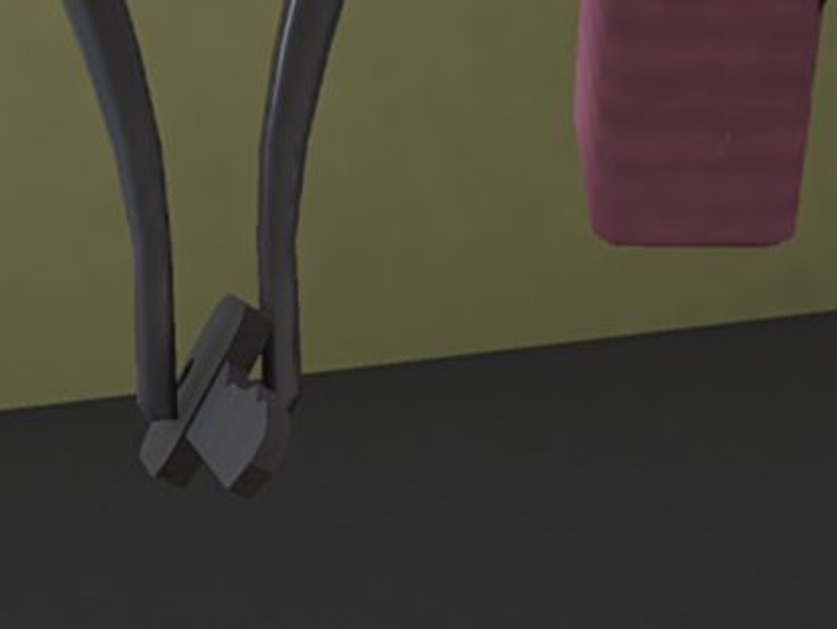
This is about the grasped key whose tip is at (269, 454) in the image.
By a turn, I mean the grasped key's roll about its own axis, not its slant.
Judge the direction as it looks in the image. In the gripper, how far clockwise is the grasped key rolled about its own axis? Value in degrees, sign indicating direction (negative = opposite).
30.1
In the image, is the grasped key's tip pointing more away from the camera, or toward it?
toward
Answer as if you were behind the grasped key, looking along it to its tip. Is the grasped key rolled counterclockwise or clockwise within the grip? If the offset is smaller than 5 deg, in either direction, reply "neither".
counterclockwise
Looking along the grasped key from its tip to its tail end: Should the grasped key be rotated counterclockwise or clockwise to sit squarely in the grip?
counterclockwise
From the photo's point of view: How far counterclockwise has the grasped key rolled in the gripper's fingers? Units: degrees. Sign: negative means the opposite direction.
-30.1
